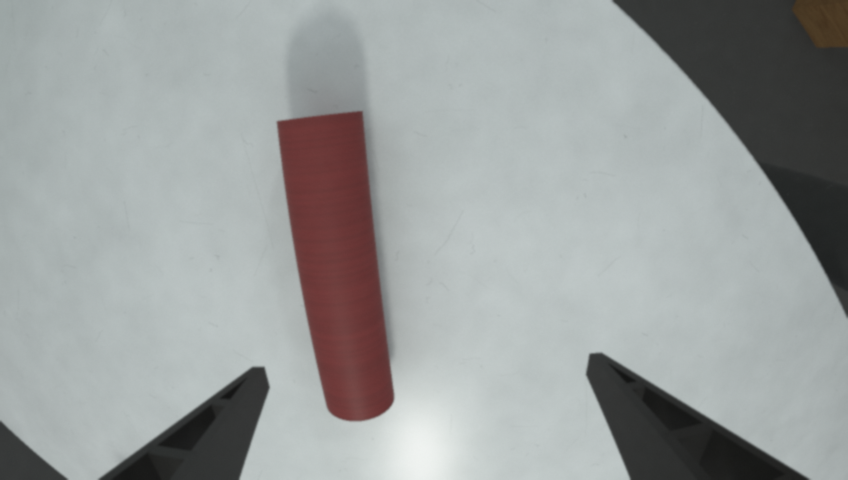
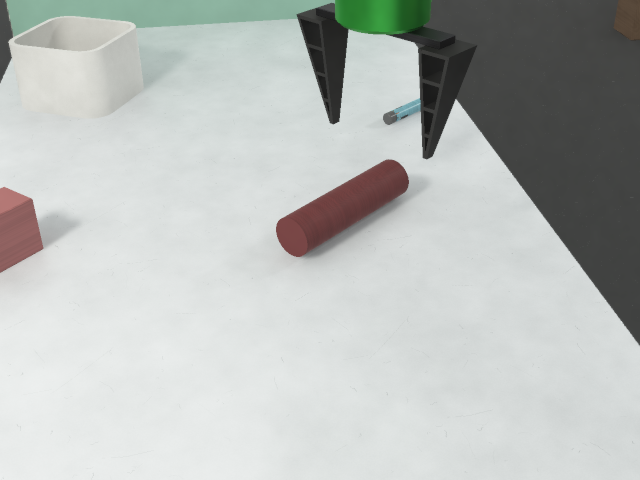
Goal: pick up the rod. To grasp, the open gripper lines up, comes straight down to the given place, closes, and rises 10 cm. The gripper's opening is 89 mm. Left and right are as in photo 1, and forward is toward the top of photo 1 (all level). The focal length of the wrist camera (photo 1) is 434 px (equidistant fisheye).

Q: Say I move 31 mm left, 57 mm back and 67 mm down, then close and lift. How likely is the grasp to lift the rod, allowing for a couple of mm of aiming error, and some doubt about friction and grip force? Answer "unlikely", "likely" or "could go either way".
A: could go either way

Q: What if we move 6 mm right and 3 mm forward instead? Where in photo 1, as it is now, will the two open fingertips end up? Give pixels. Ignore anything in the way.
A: [286, 370] and [608, 354]

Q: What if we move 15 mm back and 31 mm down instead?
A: [299, 360] and [551, 350]
